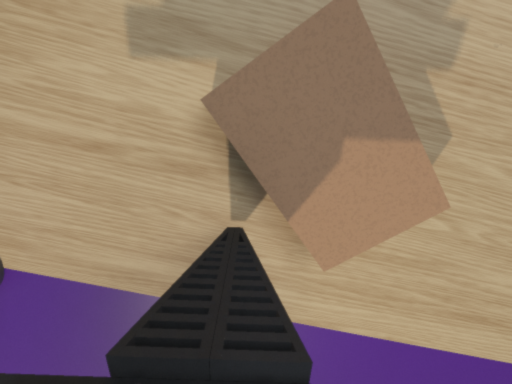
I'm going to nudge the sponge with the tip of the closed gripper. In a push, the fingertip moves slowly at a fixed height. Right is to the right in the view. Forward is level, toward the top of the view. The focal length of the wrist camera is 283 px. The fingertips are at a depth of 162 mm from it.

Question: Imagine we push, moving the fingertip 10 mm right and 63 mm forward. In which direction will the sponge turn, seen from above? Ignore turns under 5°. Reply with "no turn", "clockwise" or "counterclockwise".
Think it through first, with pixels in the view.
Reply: The push goes from (235, 230) to (251, 119).
In the view, it goes mostly up.
The center of mass is at (327, 149). Projected to the push's height, it's at (323, 145).
The push's line passes left of the center of mass.
Pushing up, left of the center of mass, turns it clockwise.
Answer: clockwise
